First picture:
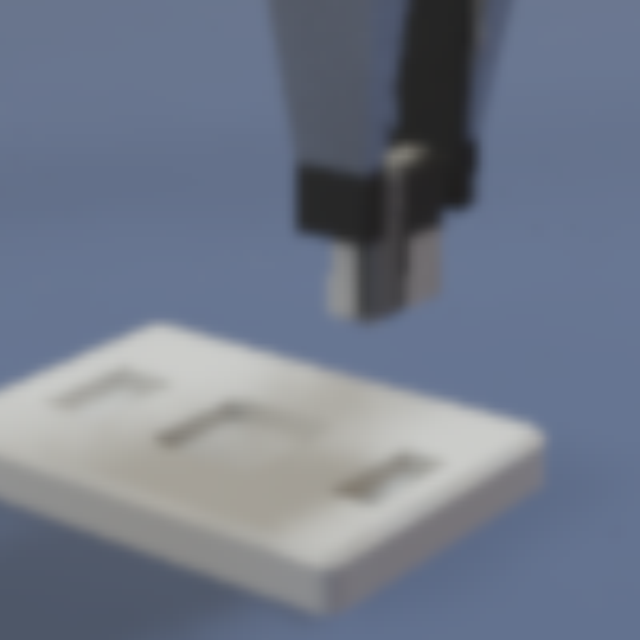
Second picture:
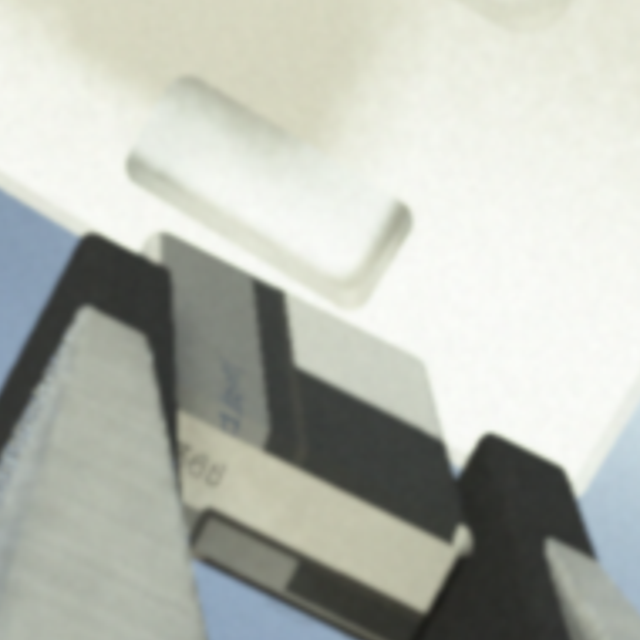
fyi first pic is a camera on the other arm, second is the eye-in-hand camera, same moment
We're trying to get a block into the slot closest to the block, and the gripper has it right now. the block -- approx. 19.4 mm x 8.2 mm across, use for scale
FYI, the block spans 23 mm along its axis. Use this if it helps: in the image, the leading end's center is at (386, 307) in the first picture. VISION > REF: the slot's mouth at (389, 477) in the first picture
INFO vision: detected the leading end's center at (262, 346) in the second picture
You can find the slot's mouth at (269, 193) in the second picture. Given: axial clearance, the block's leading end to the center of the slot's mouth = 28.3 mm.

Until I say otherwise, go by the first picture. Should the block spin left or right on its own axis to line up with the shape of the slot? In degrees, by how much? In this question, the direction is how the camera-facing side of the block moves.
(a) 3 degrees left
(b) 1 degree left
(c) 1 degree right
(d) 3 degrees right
a
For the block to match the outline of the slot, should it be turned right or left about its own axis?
Left
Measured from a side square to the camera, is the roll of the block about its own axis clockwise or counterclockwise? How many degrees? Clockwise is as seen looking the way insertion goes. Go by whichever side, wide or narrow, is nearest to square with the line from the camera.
33 degrees clockwise
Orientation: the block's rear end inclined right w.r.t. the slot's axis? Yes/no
Yes
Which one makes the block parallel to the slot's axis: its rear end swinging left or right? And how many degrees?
3 degrees left
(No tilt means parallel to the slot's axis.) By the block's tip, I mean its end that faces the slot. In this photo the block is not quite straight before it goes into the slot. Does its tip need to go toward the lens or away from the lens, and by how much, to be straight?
Away from the lens, 3°
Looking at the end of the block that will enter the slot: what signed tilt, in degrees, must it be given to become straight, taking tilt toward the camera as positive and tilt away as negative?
-3°
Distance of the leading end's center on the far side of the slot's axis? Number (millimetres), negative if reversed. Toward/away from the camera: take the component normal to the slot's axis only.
0
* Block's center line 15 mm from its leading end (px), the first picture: (389, 211)
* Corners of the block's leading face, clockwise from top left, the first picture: (335, 317), (400, 290), (435, 298), (371, 325)
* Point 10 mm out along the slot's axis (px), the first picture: (388, 418)
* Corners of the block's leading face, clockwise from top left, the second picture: (159, 236), (413, 364), (365, 454), (111, 327)
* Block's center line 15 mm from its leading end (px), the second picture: (276, 460)
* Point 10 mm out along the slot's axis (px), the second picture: (268, 242)
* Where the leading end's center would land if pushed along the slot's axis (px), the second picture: (264, 193)
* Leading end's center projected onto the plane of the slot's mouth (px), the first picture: (389, 477)
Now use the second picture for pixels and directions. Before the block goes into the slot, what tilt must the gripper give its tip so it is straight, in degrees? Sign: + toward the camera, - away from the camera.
-2°
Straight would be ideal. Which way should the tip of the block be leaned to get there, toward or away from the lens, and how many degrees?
Away from the lens, 2°
